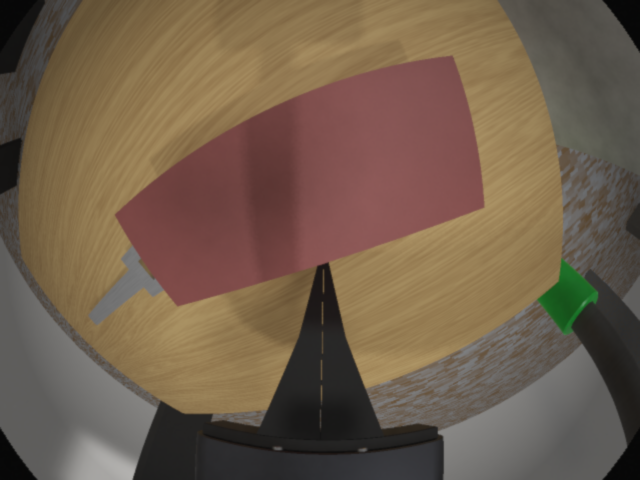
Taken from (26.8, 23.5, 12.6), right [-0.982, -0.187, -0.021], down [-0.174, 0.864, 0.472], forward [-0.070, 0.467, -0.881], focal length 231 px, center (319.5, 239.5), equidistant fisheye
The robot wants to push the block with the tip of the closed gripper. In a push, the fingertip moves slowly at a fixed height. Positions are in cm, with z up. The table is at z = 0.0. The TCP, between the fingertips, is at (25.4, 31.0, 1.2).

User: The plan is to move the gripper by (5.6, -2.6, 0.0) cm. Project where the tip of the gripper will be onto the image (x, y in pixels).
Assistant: (232, 205)

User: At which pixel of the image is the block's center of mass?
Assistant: (284, 184)

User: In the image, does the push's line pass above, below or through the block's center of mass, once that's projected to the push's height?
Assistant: Below it

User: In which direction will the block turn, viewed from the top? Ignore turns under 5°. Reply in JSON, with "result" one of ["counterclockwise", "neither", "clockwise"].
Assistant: {"result": "clockwise"}
